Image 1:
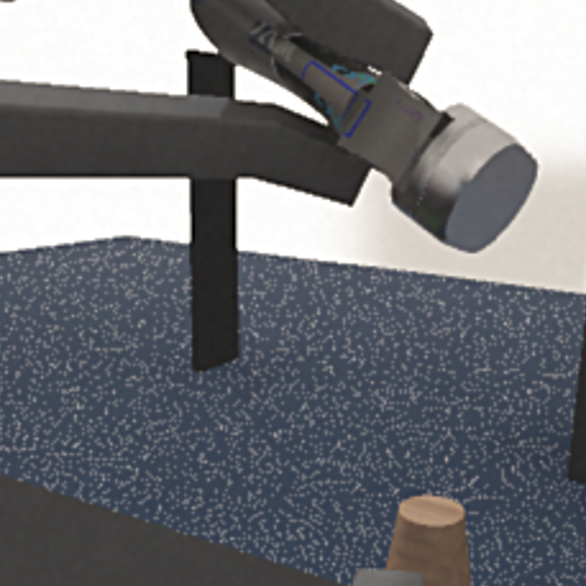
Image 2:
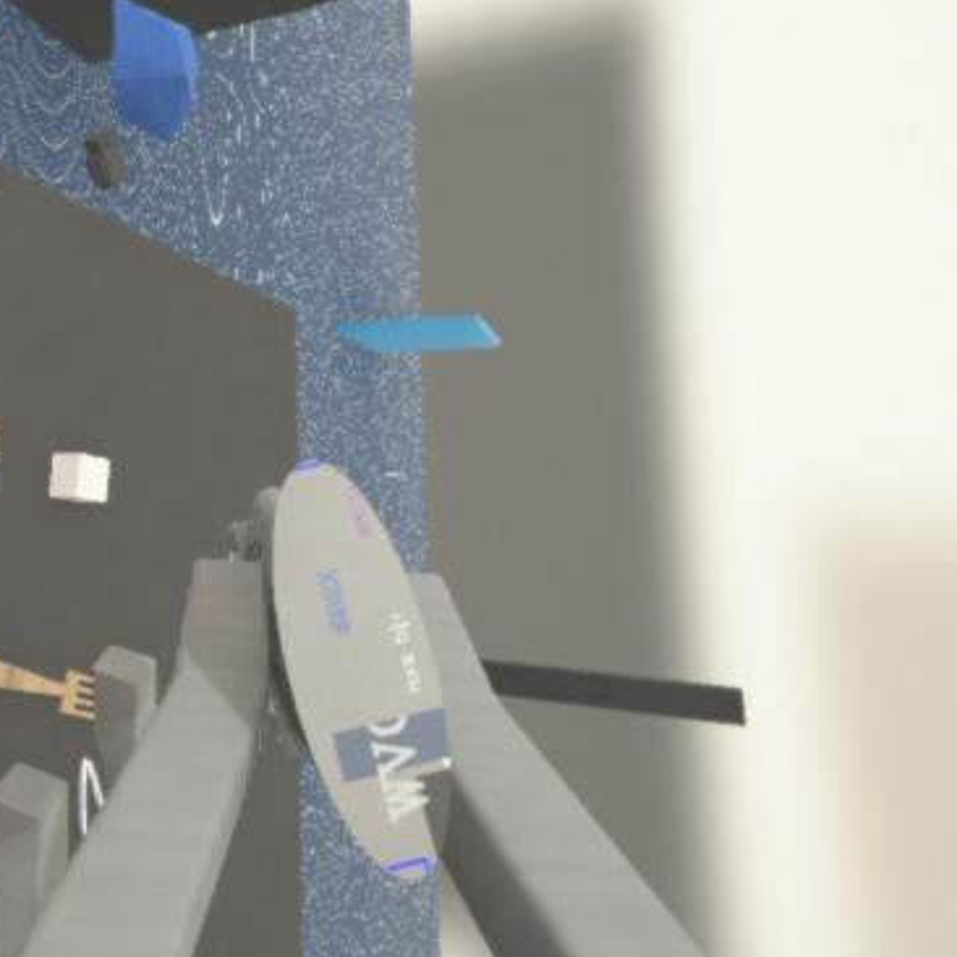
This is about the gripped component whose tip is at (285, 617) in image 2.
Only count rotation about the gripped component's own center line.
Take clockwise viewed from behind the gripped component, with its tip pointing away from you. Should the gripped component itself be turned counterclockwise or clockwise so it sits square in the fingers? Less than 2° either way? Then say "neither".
Clockwise
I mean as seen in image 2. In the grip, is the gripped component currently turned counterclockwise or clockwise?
Counterclockwise
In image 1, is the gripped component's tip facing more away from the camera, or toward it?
Toward
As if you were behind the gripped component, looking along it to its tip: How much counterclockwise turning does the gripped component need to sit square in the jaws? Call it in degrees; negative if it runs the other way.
-16
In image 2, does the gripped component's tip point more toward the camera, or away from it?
Away
